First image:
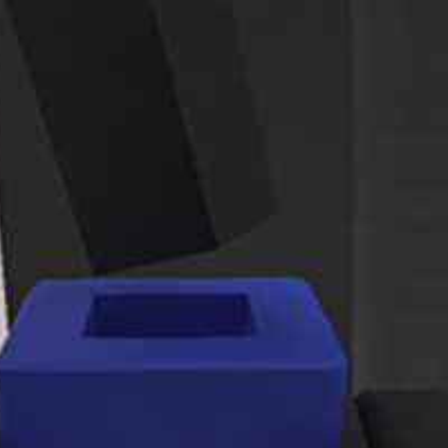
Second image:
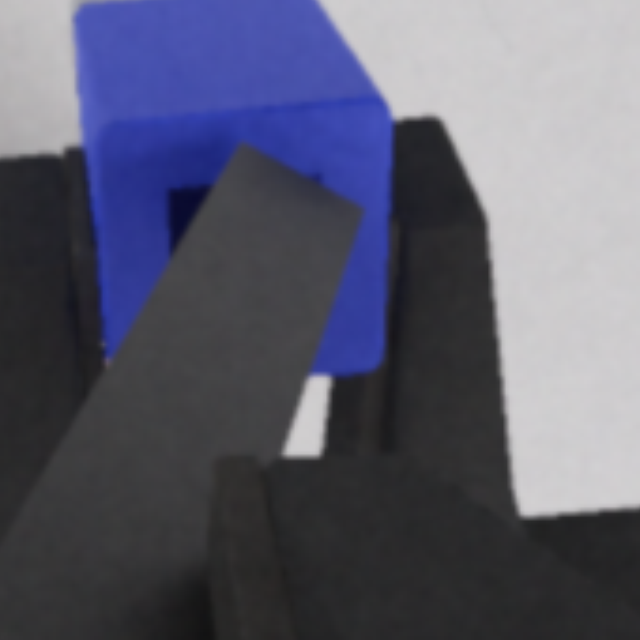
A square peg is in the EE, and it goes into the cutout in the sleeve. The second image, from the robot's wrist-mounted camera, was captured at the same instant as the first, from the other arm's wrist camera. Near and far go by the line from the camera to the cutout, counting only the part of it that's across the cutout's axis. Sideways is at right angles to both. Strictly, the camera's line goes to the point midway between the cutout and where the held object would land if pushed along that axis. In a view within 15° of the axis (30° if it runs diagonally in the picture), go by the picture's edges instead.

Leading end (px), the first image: [188, 243]
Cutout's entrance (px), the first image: [170, 314]
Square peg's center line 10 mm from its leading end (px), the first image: [141, 79]
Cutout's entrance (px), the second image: [244, 255]
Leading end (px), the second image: [269, 235]
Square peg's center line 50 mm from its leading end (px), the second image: [93, 614]
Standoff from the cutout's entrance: 3.8 mm
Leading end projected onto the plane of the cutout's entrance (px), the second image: [261, 214]
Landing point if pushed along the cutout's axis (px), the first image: [187, 302]
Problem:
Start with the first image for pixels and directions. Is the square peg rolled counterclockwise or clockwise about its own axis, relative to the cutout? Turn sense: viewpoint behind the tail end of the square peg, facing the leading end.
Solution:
Clockwise
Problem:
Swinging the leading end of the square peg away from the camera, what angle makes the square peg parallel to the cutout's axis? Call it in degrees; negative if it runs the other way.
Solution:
4
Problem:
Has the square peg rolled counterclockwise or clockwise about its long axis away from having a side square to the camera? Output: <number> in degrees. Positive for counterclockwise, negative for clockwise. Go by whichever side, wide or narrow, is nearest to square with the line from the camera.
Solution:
-31
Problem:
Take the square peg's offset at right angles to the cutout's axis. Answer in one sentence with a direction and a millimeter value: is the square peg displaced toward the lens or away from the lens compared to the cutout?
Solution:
It is displaced 2.8 mm away from the lens.
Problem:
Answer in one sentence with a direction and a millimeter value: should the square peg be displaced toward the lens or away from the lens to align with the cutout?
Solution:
It should be displaced 2.8 mm toward the lens.
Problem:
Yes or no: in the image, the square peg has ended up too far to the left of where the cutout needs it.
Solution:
No
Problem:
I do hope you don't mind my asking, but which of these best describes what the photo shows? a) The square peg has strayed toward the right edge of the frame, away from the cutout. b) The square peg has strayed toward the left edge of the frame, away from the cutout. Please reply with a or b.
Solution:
a
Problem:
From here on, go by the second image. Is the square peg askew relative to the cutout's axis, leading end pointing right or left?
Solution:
Right
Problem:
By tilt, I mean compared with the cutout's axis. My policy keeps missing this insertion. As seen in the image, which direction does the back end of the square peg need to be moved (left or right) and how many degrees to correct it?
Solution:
Right, 14 degrees
